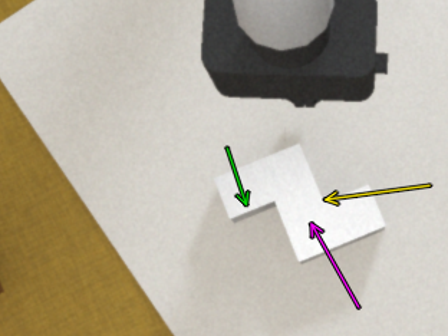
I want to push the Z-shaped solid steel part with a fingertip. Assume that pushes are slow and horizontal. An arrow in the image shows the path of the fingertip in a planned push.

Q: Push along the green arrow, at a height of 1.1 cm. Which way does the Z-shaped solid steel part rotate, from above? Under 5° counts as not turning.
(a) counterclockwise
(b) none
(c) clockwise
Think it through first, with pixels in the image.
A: The push goes from [227, 147] to [246, 204].
In the image, it goes mostly down.
The center of mass is at [300, 204].
The push's line passes left of the center of mass.
Pushing down, left of the center of mass, turns it counterclockwise.
Answer: a
